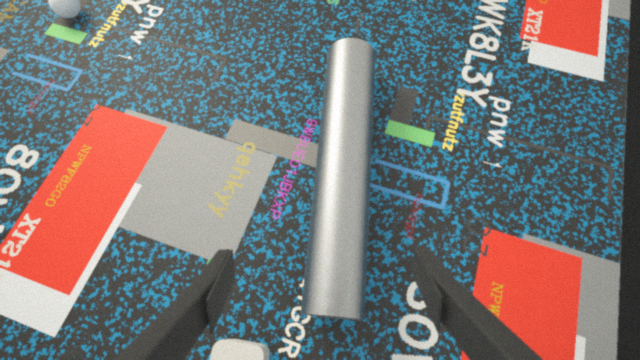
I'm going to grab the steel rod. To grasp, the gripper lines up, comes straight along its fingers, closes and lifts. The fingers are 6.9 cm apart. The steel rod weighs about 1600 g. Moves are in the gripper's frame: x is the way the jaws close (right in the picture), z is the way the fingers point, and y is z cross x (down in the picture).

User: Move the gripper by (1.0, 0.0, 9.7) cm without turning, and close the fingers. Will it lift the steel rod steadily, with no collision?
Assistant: No
